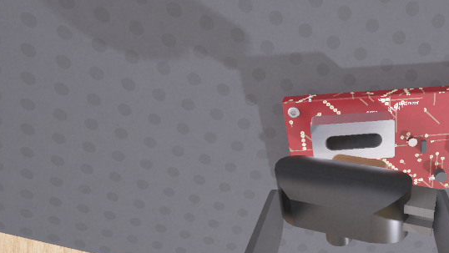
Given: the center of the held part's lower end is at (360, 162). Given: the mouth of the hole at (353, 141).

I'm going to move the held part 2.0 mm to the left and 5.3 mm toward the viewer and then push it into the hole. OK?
Not yet. Swing the held part's rear end 21° to the right and 2° toward the viewer, pivoting on its leading end. Turn it 2° anticlockwise, as seen from its rear end. Then make that move, and push it straight in.

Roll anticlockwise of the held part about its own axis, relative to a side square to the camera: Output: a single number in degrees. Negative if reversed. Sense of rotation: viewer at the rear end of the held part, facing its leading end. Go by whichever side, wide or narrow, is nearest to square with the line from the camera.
24

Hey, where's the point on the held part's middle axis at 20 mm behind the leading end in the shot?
(347, 187)

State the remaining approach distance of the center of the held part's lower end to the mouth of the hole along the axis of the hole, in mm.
13.3 mm

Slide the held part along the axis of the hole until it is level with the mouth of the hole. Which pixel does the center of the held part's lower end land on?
(358, 150)

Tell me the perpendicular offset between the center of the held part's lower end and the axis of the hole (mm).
5.6
